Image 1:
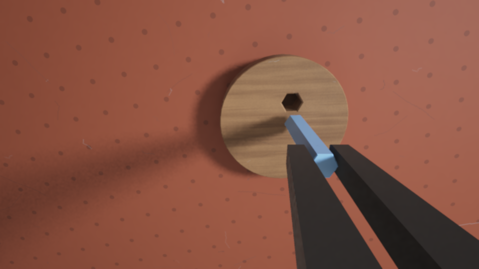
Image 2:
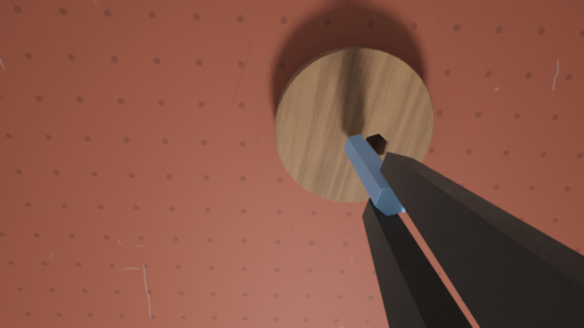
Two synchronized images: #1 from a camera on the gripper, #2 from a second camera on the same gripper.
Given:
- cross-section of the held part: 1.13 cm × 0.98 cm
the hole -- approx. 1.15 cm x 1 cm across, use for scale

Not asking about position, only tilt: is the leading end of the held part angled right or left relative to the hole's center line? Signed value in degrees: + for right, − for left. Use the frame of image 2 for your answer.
-1

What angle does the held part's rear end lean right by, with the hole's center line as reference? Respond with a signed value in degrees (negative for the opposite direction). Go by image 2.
1

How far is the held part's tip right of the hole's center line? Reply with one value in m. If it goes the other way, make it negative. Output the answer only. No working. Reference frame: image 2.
-0.010

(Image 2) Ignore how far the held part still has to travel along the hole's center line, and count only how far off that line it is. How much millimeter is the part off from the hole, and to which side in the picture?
10 mm to the left

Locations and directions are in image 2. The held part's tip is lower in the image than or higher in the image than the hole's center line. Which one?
Higher
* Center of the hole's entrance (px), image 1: [291, 102]
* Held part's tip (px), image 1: [294, 123]
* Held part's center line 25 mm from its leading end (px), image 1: [305, 139]
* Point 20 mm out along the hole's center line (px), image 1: [299, 112]
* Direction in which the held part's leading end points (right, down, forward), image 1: [-0.01, -0.34, 0.94]
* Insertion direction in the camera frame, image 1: [-0.01, -0.36, 0.93]
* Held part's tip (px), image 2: [355, 145]
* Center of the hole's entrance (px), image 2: [375, 145]
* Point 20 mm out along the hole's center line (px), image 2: [387, 160]
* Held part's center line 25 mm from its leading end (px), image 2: [369, 166]
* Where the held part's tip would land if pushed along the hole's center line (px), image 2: [353, 142]
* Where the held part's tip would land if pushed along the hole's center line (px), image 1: [292, 120]

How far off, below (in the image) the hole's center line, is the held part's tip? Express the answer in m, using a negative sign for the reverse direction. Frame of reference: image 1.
0.010
